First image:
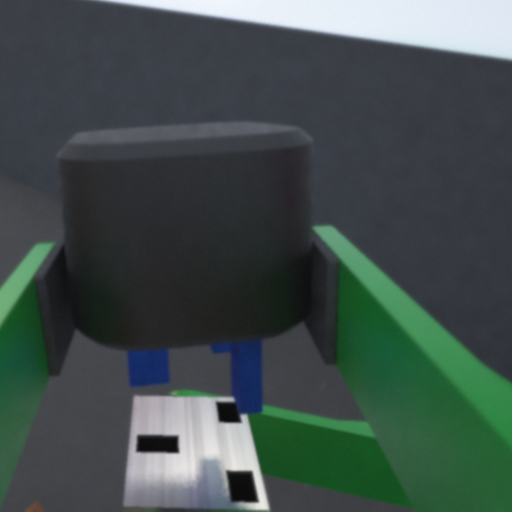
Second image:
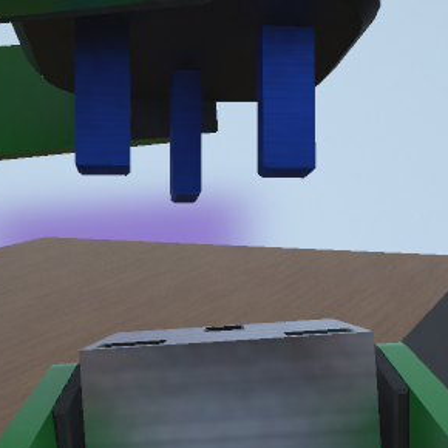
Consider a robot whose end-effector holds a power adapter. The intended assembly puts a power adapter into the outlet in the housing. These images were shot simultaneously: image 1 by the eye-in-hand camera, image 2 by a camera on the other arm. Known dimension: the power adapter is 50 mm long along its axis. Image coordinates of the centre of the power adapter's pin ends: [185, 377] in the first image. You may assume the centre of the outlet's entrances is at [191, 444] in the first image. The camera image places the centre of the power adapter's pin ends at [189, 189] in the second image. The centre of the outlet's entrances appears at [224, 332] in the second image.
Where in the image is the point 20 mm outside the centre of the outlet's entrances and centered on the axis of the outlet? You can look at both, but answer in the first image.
[192, 365]
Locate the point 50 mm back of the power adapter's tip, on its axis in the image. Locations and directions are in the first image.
[174, 131]
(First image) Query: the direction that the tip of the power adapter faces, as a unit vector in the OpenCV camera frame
[0.06, 0.98, 0.21]
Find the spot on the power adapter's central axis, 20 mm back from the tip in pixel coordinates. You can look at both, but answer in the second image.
[188, 42]
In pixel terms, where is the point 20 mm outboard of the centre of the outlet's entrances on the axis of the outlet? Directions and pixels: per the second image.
[214, 180]
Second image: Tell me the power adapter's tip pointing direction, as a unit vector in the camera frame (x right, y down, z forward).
[0.01, 1.00, -0.03]
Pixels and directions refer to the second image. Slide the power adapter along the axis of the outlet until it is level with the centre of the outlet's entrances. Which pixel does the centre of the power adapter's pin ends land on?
[199, 332]
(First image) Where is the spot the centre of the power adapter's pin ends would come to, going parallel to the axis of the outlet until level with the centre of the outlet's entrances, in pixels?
[184, 455]
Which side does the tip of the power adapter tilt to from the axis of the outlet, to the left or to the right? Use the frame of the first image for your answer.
right
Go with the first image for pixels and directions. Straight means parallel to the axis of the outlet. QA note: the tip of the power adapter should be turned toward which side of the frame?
Left
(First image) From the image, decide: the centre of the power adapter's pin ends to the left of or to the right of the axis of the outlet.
left
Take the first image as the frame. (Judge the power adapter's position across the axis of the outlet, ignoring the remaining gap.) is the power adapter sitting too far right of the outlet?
no
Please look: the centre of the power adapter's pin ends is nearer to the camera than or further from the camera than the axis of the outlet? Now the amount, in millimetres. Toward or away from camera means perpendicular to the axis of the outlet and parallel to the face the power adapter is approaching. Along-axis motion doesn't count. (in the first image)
nearer, 3.5 mm
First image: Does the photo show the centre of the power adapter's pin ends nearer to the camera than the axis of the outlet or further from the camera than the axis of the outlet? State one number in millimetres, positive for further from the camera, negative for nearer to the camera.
-3.5
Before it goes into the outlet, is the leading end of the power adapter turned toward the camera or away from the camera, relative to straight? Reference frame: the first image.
toward
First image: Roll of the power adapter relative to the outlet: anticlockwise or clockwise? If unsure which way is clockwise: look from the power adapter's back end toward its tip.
anticlockwise
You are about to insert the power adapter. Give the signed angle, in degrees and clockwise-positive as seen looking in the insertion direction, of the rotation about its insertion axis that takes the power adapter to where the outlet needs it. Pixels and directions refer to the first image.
+7.4°
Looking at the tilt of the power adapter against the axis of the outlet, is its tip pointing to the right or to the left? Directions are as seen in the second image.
left
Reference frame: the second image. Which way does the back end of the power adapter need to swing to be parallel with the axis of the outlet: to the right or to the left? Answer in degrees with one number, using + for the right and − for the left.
-3.4
